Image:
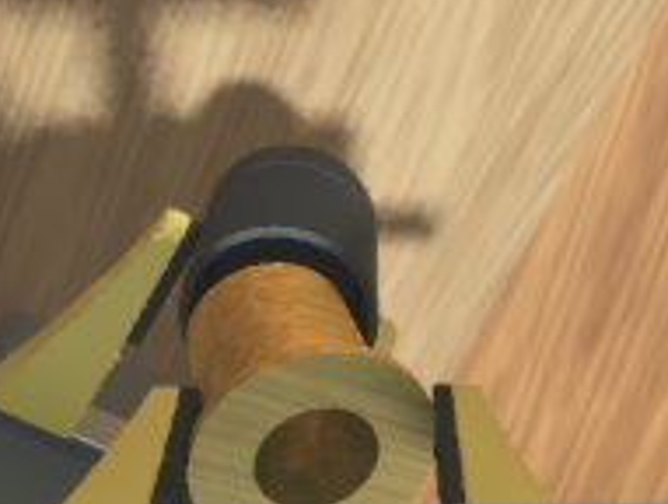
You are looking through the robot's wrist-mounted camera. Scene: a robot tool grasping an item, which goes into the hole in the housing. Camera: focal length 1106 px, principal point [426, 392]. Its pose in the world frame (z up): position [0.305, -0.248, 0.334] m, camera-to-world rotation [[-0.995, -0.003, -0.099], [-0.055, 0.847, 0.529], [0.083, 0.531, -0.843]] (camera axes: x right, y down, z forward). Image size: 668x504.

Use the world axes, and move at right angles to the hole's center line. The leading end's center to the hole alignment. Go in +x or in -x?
-x
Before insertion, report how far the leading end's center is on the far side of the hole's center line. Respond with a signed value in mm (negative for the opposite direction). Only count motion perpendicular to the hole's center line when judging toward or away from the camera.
-2.1
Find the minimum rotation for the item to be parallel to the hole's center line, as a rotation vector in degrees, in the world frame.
[5, 16, 0]
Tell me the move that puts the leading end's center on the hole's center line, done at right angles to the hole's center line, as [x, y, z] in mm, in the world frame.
[-0.8, 2.2, 0.1]
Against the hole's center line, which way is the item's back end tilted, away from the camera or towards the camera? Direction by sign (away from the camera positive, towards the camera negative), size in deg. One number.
2
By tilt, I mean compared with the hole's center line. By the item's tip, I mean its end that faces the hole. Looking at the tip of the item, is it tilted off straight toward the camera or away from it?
Toward
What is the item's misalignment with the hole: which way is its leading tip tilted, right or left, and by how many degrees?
Left, 16 degrees
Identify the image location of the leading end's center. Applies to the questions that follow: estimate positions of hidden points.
[269, 335]
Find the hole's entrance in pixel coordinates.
[279, 319]
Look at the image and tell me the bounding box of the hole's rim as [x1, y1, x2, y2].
[188, 236, 368, 395]
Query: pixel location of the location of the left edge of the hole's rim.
[188, 305]
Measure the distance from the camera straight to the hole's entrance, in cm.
16.9 cm
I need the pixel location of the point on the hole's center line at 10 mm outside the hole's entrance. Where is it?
[274, 351]
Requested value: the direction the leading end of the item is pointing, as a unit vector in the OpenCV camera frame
[-0.31, -0.57, 0.76]
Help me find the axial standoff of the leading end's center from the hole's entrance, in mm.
9.3
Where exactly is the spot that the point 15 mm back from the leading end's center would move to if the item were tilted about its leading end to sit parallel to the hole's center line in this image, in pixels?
[260, 389]
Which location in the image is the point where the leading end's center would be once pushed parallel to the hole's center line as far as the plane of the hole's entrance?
[273, 306]
